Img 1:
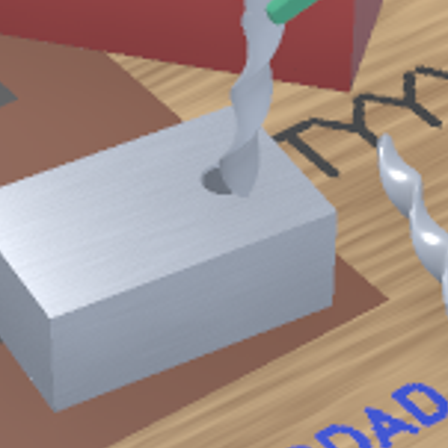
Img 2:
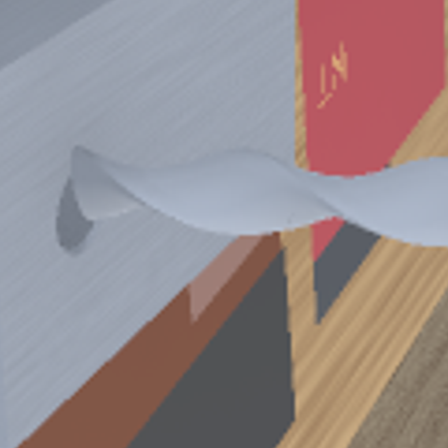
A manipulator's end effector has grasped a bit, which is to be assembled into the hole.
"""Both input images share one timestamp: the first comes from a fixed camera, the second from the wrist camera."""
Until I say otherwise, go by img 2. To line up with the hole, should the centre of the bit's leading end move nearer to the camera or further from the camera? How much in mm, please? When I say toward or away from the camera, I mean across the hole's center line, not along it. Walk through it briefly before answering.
Img 2: leading end at (84, 183), hole at (82, 207)
Img 1: leading end at (235, 183), hole at (224, 178)
Let g be the gap along the axis, d the offset away from img 2's camera, and s the offset downward in img 2
s ≈ -2.8 mm
In img 2 it looks -0.5 mm out along the axis: 0.88 g + 0.47 d = -0.5
In img 1 it looks 2.8 mm across the axis (right is positive): -1.0 d + 0.01 s = 2.8
Solving: g = 0.9 mm, d = -2.8 mm
So: Further, 2.8 mm

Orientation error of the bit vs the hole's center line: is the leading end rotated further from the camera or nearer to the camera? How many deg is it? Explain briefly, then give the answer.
If it were straight, the bit would be seen about 62° from end-on
It's seen about 56° from end-on
Its rear end leans 62 - 56 = 6° nearer to the camera, so its leading end points further from the camera
So: Further, 6°
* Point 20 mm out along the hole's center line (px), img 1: (224, 115)
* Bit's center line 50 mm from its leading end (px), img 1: (260, 40)
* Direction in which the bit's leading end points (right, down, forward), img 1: [-0.07, 0.62, 0.78]
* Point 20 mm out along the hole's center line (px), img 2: (235, 240)
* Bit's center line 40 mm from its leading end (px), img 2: (396, 199)
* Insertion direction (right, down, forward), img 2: [-0.95, -0.16, 0.28]
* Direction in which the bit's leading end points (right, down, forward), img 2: [-0.94, -0.02, 0.35]
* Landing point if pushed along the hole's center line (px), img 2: (77, 181)
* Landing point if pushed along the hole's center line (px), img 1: (235, 186)

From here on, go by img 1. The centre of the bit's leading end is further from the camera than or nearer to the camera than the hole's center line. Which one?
Nearer

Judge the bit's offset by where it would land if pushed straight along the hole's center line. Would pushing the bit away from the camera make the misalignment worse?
No

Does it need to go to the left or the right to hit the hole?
left

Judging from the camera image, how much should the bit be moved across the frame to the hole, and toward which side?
2.8 mm toward the left
